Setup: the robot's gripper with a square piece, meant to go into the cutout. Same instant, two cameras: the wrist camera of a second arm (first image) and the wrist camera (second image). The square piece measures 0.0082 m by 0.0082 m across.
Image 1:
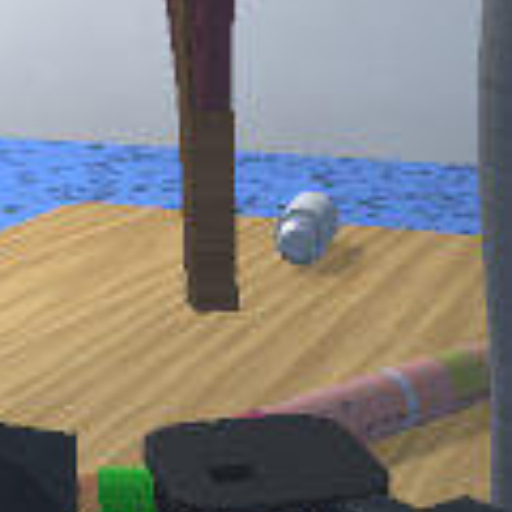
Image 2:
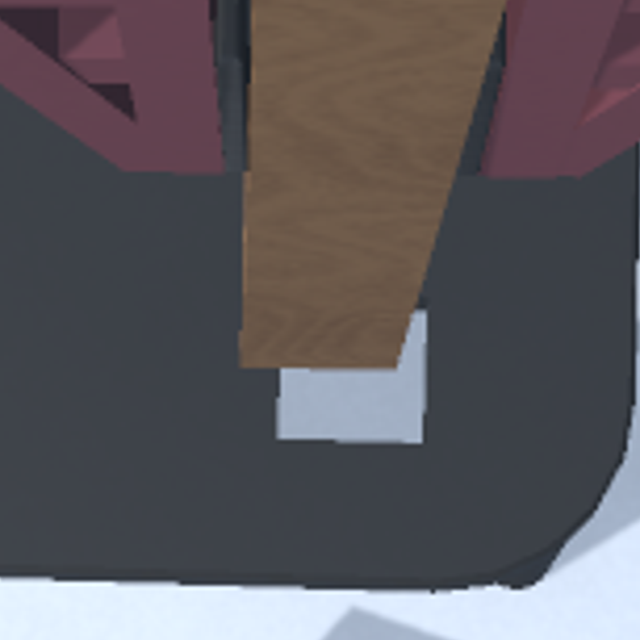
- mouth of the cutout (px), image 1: [232, 473]
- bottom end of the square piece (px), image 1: [211, 306]
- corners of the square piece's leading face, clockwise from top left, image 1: [185, 301], [227, 299], [238, 310], [196, 313]
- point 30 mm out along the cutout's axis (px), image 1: [227, 325]
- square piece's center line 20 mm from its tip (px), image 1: [208, 199]
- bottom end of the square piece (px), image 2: [319, 293]
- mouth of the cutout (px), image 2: [353, 367]
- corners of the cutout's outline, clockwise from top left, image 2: [282, 293], [429, 297], [425, 443], [277, 438]
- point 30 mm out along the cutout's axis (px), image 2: [364, 264]
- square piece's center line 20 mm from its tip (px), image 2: [333, 202]
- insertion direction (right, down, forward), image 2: [0.03, 0.11, 0.99]
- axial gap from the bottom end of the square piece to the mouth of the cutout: 33 mm
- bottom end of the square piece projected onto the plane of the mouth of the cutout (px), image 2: [314, 403]
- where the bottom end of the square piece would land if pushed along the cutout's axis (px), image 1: [218, 470]
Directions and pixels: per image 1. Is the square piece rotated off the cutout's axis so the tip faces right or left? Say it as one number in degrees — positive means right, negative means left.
0
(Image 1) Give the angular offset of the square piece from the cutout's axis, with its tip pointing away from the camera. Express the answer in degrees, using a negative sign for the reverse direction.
1
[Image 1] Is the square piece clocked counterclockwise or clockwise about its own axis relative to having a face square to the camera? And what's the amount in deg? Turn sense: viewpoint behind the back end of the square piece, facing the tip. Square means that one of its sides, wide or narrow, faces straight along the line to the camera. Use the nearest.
Unclear from this view: somewhere between 17 degrees clockwise and 29 degrees counterclockwise. I'd look again from closer, or from another side.
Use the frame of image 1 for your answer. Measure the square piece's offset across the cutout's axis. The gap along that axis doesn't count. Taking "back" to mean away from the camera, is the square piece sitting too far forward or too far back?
too far back
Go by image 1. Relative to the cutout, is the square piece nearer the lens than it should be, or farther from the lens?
Farther
